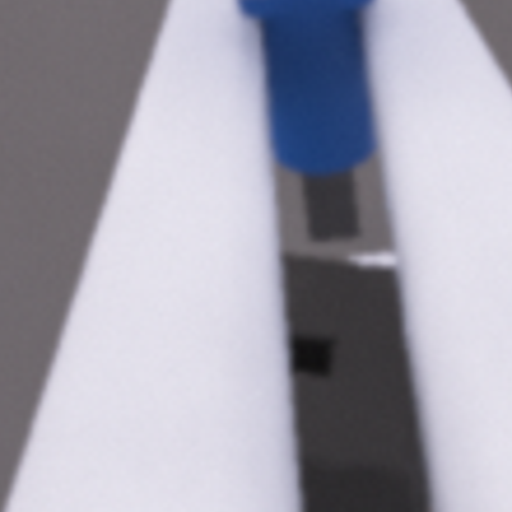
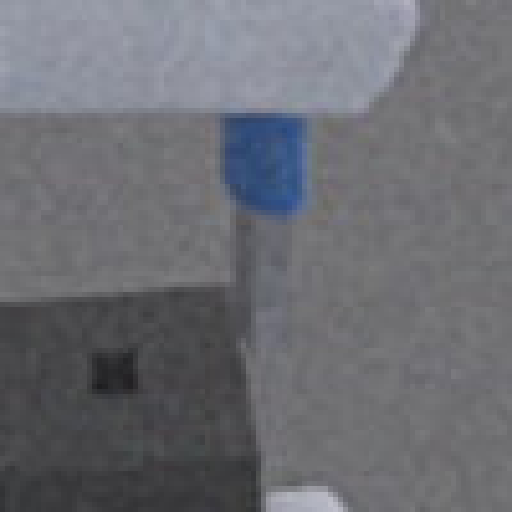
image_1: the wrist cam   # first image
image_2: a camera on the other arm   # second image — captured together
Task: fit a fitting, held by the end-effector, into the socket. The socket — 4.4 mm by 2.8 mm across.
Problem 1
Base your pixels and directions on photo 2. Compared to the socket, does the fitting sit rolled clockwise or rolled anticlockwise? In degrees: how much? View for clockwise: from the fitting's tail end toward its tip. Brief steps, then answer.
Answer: Across its tip, its midline runs from (242, 339) to (277, 333)
Matched to the socket, that would run from (241, 337) to (278, 335)
So it's rolled about 13° anticlockwise
Final answer: 13° anticlockwise

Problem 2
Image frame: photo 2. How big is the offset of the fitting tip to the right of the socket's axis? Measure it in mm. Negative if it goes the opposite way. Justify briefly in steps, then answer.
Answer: Tip at (260, 336), socket at (114, 372)
Gap along the axis ≈ 2.8 mm
Pushed straight in, it lands at (262, 374)
Its miss has a component of 147.2 px to the right
Scale that way ≈ 16.4 px/mm
Offset = 147.2 / 16.4 = 9.0 mm
Final answer: +9.0

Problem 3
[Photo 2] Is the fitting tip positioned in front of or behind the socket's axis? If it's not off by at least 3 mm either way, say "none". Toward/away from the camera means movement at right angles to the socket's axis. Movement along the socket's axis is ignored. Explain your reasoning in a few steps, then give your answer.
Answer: Photo 2: tip at (260, 336), socket at (114, 372)
Photo 1: tip at (333, 227), socket at (302, 353)
Let g be the gap along the axis, d the offset away from photo 2's camera, and s the offset to the right in photo 2
s ≈ 9.0 mm
In photo 2 it looks 1.4 mm out along the axis: 0.8 g + 0.6 d - 0.02 s = 1.4
In photo 1 it looks 4.1 mm across the axis (right is positive): -0.94 d + 0.34 s = 4.1
Solving: g = 2.8 mm, d = -1.1 mm
Final answer: none

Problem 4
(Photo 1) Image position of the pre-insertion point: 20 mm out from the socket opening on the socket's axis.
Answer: (278, 221)

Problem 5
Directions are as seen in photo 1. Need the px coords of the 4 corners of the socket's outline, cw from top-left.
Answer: (275, 332), (334, 339), (329, 375), (270, 368)

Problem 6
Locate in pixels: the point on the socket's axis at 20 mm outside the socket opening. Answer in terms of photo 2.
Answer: (89, 92)

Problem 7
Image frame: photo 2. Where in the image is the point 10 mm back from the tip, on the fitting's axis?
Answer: (261, 196)

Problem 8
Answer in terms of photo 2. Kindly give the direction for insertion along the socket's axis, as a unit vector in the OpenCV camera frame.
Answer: [0.11, 0.85, 0.52]

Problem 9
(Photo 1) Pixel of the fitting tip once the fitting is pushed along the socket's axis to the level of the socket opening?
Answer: (336, 245)
